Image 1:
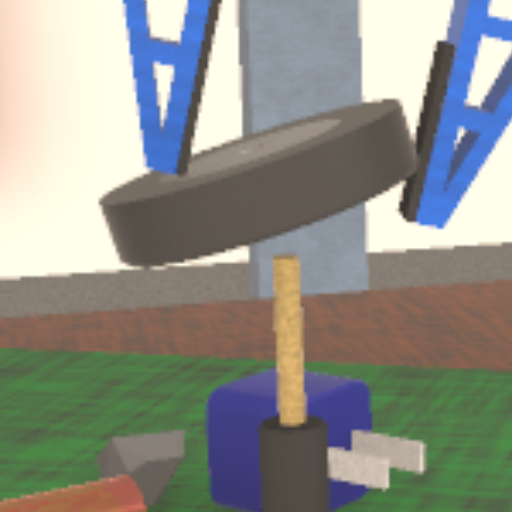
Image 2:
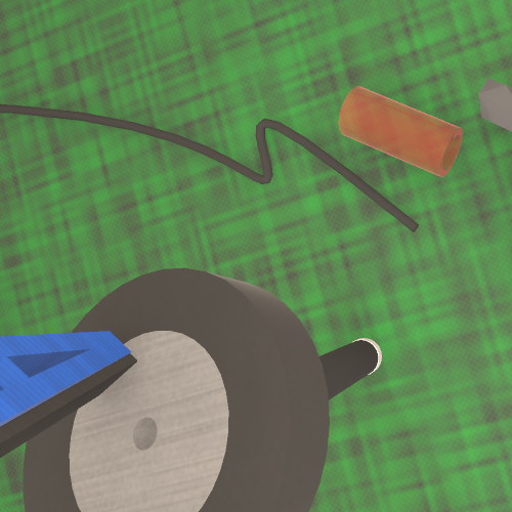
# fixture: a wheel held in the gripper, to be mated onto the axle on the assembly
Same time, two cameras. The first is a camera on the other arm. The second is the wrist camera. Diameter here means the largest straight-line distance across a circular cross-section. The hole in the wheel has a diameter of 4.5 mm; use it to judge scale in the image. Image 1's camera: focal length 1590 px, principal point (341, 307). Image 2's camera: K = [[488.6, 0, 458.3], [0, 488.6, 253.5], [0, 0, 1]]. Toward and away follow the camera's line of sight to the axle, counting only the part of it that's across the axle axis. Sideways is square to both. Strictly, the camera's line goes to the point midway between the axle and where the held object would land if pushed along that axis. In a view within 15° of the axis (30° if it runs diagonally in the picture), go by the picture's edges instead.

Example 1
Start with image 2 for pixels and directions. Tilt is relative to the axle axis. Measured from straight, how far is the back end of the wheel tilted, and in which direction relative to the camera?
3°, away from the camera
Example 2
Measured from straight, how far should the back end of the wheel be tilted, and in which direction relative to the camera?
3°, toward the camera
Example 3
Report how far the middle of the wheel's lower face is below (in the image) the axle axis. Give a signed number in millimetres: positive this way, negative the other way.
-2.2
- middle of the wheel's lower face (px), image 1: (270, 212)
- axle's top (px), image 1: (285, 255)
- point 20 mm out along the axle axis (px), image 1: (280, 128)
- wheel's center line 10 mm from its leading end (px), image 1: (250, 152)
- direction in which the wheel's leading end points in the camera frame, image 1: [0.31, 0.93, 0.21]
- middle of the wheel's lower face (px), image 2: (201, 427)
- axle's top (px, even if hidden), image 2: (229, 428)
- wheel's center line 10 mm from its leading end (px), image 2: (147, 433)
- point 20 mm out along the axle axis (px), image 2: (139, 475)
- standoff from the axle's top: 6.8 mm
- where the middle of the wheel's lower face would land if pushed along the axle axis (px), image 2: (227, 415)
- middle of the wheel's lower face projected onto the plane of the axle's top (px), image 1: (272, 255)
